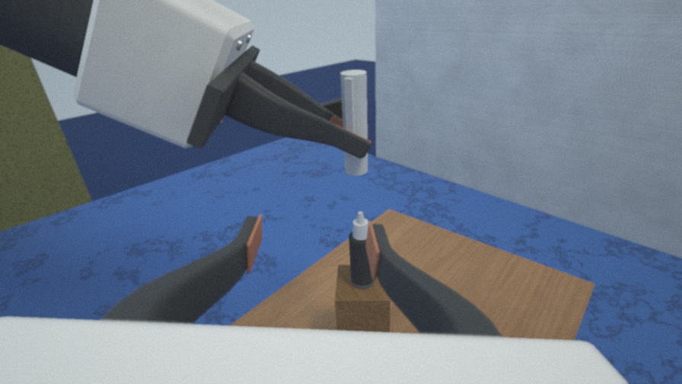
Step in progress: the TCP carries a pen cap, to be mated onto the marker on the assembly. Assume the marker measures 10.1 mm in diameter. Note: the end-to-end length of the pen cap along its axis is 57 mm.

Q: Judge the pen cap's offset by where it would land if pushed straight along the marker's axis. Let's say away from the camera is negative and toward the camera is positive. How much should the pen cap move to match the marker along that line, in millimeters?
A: +12.7 mm

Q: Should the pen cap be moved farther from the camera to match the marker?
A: No

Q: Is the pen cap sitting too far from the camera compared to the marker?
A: Yes

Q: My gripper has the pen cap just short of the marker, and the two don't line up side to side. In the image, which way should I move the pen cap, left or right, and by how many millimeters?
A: Right, 1.5 mm
